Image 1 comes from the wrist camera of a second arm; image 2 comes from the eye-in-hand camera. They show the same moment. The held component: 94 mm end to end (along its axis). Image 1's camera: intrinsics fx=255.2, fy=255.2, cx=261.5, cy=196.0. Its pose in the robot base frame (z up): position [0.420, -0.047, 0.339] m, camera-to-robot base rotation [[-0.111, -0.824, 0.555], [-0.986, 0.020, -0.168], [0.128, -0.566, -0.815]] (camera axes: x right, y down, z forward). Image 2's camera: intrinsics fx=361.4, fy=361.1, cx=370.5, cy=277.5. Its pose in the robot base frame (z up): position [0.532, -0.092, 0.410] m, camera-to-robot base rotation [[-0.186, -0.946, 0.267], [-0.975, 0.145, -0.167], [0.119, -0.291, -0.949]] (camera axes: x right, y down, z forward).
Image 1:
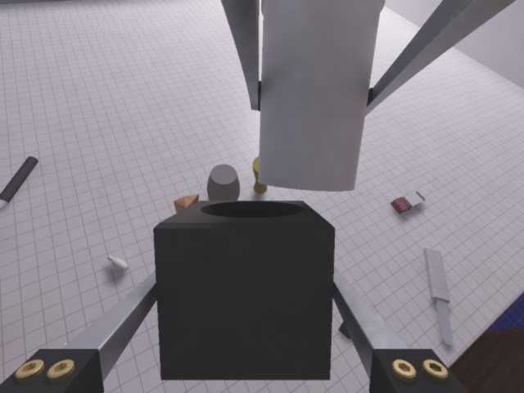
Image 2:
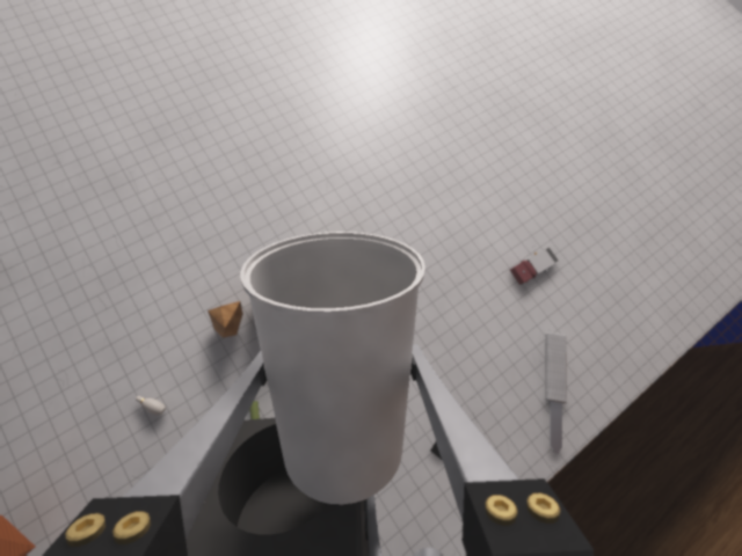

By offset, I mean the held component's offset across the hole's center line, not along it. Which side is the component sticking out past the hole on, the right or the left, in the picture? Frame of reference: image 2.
right
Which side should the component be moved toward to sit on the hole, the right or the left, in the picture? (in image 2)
left
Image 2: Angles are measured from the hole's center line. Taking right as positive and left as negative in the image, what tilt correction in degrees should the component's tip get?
2.7°
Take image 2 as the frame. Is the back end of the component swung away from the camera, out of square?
No
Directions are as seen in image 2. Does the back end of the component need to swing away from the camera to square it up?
Yes
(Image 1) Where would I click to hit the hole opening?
(252, 207)
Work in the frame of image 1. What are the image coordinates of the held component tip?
(304, 184)
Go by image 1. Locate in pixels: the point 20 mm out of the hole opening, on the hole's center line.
(252, 173)
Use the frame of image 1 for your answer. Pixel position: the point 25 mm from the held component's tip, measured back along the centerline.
(308, 140)
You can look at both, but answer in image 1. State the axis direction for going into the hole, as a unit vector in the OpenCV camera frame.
[0.00, 0.99, 0.12]
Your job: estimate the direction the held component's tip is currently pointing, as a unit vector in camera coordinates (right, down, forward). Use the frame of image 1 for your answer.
[-0.06, 0.99, 0.16]
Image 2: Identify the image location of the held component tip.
(344, 445)
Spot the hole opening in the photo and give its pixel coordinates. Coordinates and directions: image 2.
(283, 468)
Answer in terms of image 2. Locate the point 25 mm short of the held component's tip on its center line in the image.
(342, 406)
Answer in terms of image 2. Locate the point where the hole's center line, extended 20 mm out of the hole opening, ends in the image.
(276, 438)
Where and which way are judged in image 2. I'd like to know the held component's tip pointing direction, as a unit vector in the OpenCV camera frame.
[0.00, 0.89, 0.46]
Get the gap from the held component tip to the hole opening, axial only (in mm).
13.9 mm
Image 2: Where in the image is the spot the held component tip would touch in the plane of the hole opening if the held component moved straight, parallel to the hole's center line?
(346, 465)
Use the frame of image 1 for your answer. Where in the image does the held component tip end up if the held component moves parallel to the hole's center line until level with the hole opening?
(304, 208)
